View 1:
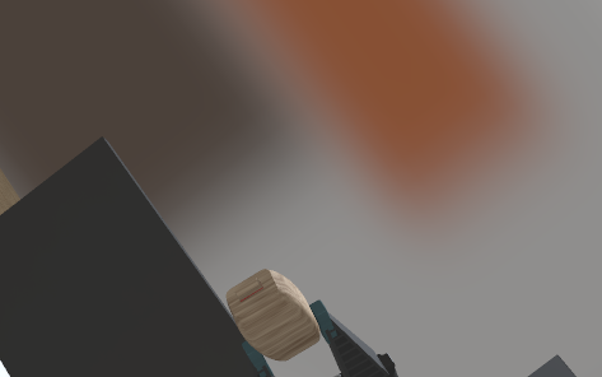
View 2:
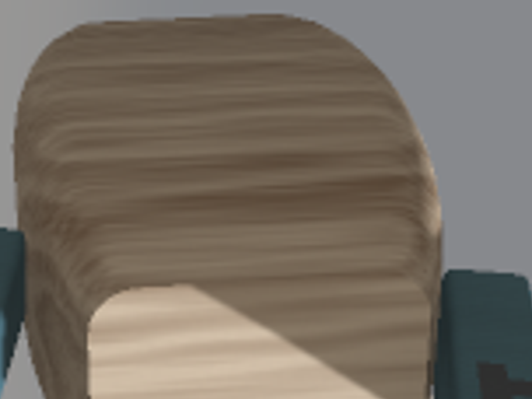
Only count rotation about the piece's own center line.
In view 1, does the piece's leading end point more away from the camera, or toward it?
toward
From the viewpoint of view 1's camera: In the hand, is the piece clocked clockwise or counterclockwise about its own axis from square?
clockwise
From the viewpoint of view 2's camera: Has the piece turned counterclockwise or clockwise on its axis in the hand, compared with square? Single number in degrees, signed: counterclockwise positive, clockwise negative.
4.5
